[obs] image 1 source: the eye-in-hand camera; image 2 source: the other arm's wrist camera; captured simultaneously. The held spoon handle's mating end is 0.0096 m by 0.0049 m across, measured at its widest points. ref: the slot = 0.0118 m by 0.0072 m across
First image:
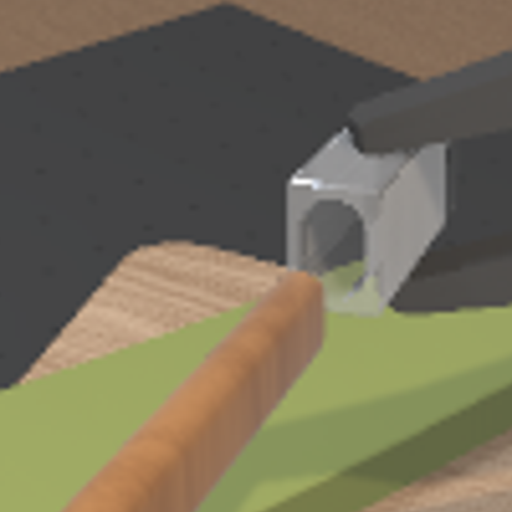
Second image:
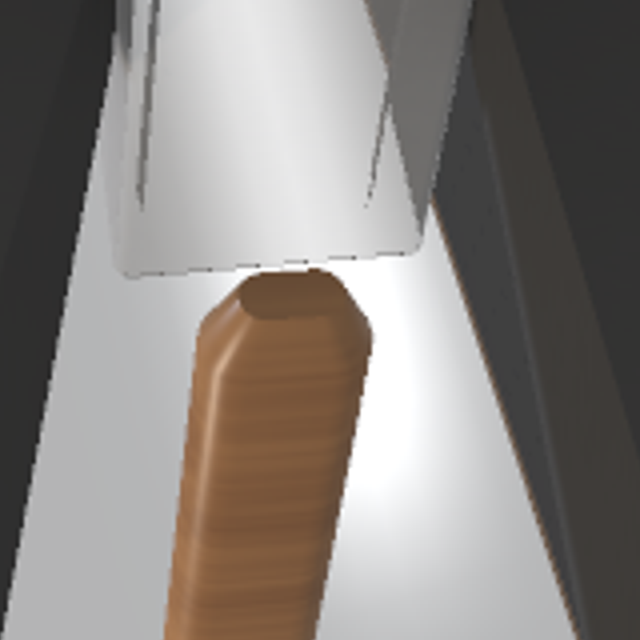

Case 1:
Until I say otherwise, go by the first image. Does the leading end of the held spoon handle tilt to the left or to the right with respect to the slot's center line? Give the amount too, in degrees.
0 degrees

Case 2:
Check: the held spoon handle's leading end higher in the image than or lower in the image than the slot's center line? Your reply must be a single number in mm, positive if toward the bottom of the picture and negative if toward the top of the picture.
2.7

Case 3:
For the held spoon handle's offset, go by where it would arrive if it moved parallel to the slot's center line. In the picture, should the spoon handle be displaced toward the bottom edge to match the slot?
No
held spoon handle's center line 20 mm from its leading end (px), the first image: [254, 368]
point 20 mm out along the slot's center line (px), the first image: [280, 309]
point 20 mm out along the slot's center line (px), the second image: [226, 405]
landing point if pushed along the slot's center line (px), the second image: [309, 181]
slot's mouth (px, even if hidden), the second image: [255, 182]
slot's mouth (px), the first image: [332, 250]
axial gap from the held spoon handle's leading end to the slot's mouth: 9.6 mm
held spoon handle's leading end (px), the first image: [310, 301]
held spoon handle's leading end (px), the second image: [292, 294]

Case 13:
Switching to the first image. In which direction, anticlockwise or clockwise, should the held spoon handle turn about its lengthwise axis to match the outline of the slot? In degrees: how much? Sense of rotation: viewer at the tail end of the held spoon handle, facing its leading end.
1 degree clockwise
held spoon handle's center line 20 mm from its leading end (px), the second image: [261, 495]
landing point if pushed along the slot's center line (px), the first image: [334, 273]
